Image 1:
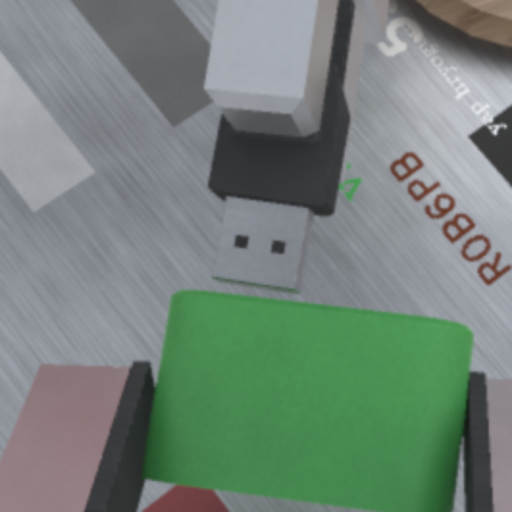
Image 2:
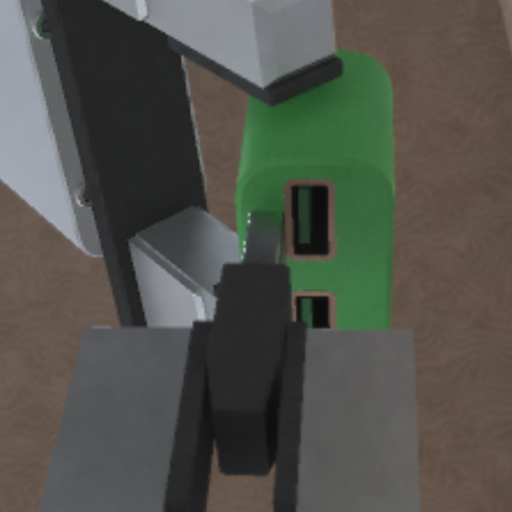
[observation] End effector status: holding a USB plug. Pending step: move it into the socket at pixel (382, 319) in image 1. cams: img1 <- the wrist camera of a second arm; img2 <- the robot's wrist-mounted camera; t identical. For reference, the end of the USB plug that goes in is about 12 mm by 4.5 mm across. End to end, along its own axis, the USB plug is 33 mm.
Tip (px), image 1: [256, 286]
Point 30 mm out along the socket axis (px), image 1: [408, 121]
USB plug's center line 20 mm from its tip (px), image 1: [281, 149]
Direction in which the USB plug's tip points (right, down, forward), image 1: [-0.16, 0.98, -0.12]
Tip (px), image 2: [269, 242]
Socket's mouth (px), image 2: [313, 326]
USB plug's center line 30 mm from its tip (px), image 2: [244, 422]
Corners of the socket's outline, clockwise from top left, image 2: [295, 295], [329, 295], [330, 356], [297, 355]
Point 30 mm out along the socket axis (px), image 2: [304, 498]
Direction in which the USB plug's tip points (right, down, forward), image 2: [0.04, -0.68, 0.73]
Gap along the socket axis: 1.9 mm
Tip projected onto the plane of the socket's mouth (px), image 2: [270, 233]
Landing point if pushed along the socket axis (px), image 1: [254, 299]

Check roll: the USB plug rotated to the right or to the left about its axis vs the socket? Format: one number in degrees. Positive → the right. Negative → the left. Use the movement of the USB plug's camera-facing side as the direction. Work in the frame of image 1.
0

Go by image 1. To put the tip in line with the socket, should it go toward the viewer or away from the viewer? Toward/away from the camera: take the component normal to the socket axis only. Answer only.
Away

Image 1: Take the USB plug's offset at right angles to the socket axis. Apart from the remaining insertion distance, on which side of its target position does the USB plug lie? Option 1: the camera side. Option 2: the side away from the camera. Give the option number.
1

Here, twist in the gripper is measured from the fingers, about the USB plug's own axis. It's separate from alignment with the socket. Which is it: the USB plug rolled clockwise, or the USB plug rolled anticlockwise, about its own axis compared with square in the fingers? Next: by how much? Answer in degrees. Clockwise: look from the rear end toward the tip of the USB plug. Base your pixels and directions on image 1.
0 deg

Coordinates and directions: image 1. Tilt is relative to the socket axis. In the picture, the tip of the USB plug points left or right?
left

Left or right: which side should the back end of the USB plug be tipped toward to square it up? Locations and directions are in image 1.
Left

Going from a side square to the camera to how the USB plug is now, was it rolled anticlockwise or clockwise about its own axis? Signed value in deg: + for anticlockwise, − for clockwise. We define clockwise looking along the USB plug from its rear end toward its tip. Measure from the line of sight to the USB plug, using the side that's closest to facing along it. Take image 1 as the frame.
-14

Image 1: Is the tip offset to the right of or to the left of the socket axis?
Left

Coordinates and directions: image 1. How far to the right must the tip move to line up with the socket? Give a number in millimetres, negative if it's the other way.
18.3
